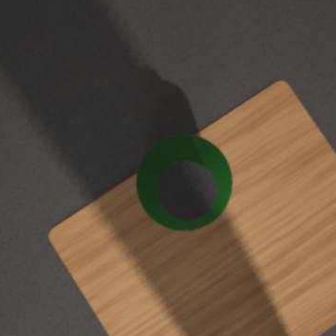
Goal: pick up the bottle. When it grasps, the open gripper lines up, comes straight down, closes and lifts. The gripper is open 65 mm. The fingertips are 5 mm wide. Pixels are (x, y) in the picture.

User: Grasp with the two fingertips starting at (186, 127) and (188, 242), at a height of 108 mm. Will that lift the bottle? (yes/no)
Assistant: yes
